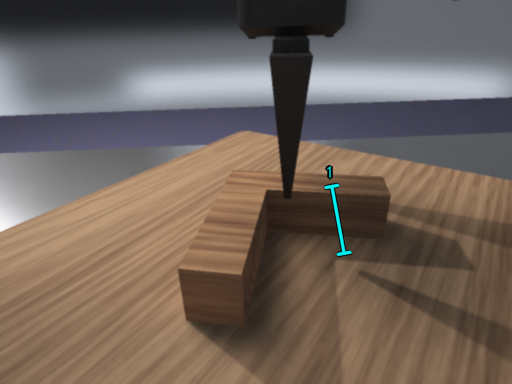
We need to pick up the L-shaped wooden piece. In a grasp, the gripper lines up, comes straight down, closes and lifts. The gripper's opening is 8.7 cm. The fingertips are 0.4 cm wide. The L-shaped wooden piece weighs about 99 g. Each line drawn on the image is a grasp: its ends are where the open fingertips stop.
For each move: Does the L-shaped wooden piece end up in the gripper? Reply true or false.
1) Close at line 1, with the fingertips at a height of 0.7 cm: true
